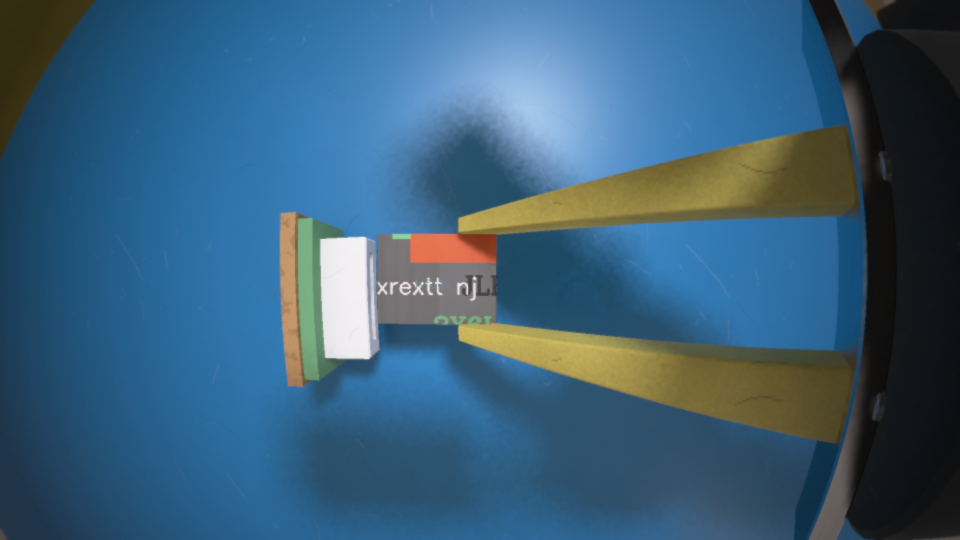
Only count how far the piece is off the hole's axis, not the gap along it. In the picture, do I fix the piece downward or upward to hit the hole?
Fix it downward in the picture.
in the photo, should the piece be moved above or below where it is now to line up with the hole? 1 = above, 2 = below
2
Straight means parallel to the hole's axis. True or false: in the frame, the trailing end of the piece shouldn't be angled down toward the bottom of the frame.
True
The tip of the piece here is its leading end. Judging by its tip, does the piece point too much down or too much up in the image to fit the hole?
up
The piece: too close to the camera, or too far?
Too close
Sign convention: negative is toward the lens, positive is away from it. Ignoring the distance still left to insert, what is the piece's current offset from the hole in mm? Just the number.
-8.4
